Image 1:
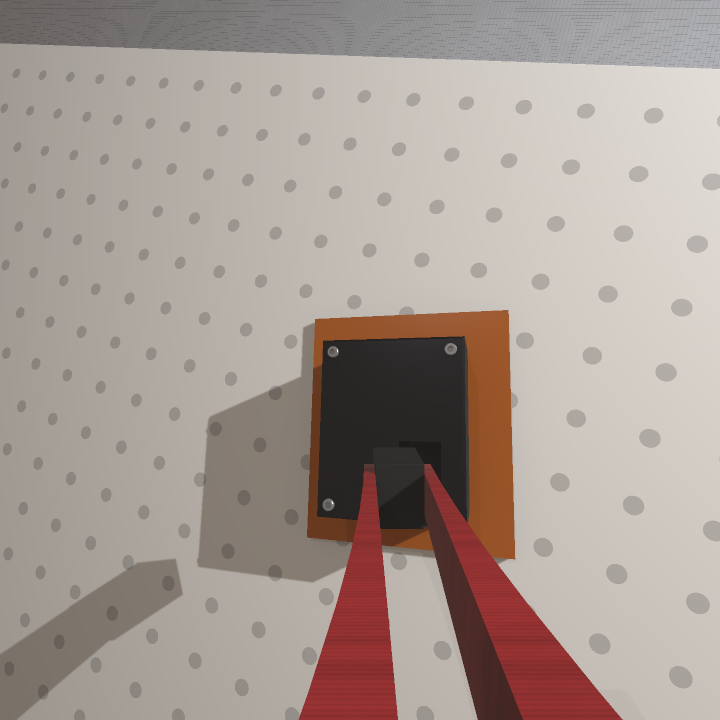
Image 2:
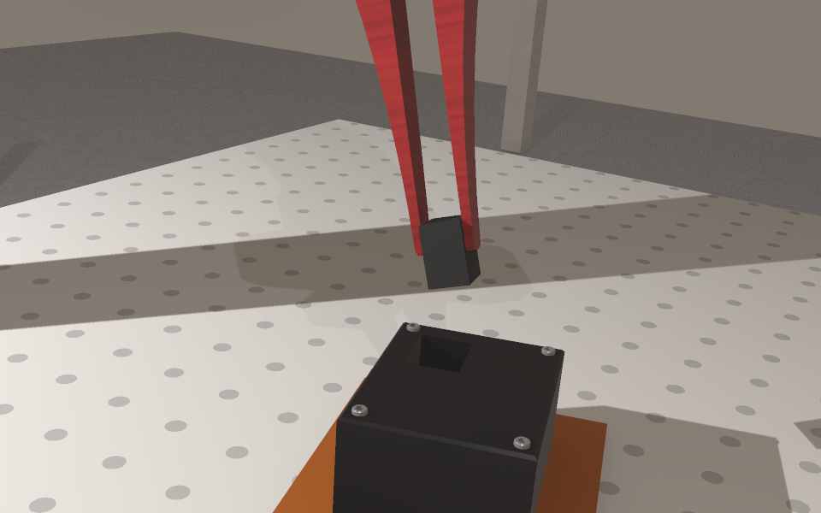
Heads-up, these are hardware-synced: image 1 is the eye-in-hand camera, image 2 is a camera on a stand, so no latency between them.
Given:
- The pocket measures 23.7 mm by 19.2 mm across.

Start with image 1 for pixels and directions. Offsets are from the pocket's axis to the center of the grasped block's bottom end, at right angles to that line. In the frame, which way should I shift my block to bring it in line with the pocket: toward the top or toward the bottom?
bottom
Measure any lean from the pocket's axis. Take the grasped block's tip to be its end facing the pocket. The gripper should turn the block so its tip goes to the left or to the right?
So the tip goes to the right.
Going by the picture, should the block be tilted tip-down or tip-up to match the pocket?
tip-down
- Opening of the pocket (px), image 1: (416, 471)
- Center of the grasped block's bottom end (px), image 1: (393, 475)
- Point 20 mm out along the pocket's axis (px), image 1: (408, 478)
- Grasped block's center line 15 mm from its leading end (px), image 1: (397, 489)
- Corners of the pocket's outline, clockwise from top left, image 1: (393, 440), (441, 442), (441, 504), (392, 500)
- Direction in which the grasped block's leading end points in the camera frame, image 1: [0.00, -0.02, 1.00]
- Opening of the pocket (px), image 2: (439, 352)
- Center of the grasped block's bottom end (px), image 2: (455, 281)
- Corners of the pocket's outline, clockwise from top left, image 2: (421, 334), (472, 343), (459, 372), (404, 362)
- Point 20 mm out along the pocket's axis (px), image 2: (444, 300)
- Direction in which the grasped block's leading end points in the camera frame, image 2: [0.16, 0.98, 0.14]
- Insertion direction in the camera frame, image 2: [-0.07, 0.93, 0.36]
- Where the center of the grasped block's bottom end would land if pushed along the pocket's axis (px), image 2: (448, 356)
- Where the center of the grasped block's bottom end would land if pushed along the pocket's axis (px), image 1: (407, 466)
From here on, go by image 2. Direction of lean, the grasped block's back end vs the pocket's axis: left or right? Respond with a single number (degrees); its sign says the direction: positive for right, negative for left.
-13.9
